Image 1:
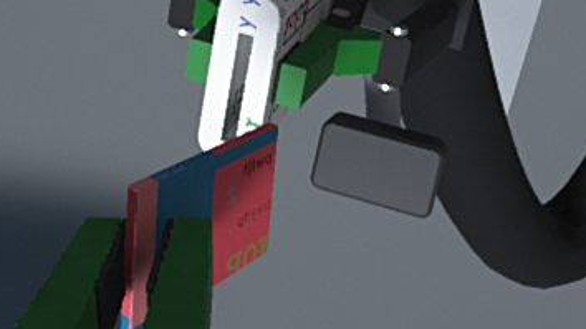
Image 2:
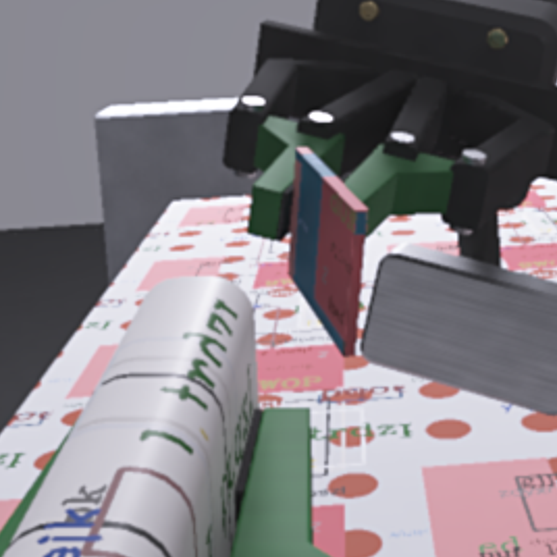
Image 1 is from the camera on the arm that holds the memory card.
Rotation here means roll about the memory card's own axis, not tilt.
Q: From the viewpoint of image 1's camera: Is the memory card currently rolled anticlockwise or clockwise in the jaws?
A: clockwise

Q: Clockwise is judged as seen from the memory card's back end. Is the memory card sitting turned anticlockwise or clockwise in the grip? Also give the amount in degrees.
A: 6° clockwise

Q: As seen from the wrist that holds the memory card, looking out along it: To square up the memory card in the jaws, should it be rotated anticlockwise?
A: yes

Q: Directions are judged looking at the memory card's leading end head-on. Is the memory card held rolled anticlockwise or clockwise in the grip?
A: anticlockwise
